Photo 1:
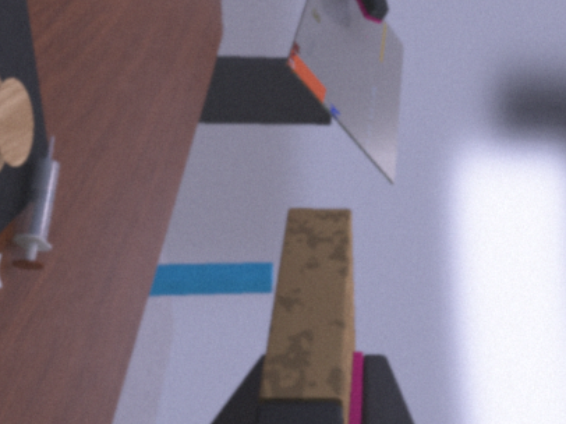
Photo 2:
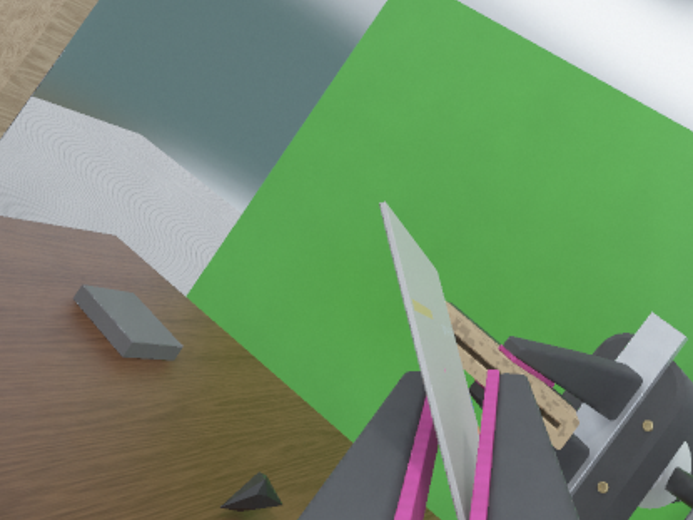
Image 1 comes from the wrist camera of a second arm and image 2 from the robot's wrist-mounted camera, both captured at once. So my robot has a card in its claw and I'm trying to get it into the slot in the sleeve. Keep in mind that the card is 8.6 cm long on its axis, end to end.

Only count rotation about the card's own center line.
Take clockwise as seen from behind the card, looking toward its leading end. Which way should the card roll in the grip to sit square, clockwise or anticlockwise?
Clockwise
